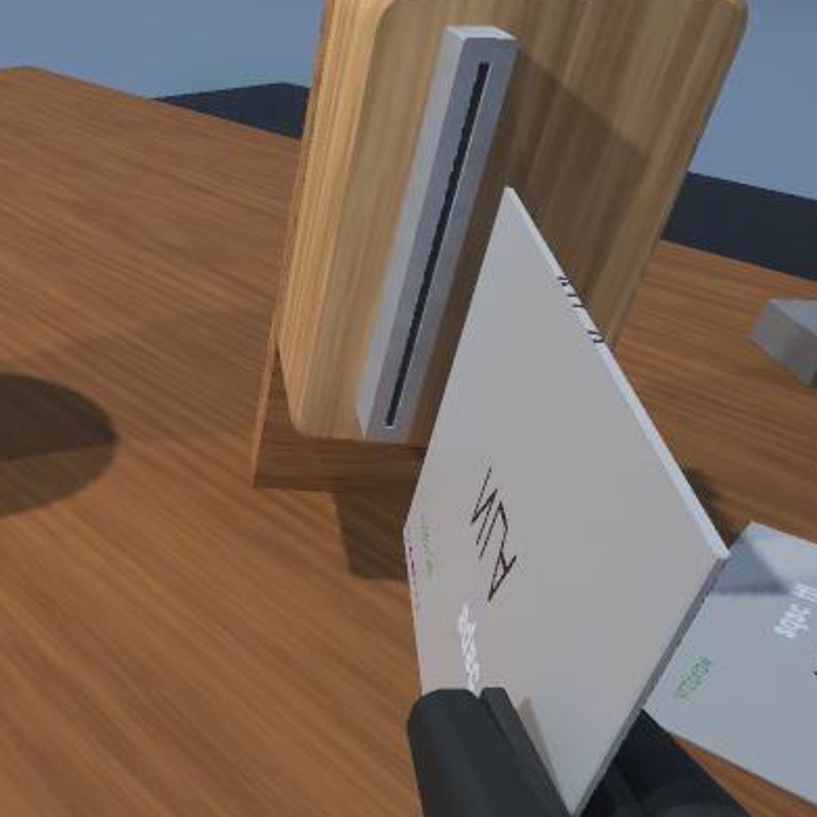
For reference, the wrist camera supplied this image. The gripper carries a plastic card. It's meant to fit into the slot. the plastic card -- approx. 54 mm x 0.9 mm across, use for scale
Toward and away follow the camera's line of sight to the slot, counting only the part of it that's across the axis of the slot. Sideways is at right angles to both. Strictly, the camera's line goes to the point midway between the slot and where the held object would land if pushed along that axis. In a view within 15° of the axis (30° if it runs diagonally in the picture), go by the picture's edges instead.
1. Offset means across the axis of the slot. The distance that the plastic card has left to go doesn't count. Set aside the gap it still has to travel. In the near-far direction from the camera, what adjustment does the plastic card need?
Move it nearer the camera.
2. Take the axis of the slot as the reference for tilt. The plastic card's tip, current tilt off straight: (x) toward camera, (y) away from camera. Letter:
y
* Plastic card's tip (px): [450, 380]
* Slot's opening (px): [431, 267]
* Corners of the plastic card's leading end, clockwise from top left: [501, 198], [508, 198], [410, 525], [405, 524]
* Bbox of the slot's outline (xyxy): [386, 71, 488, 421]
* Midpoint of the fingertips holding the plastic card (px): [514, 708]
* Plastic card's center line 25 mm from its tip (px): [470, 461]
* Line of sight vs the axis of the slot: 23°
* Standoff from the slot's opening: 15.3 mm
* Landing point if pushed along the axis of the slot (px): [430, 340]
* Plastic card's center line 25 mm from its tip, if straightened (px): [492, 464]
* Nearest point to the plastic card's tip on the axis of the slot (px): [452, 303]
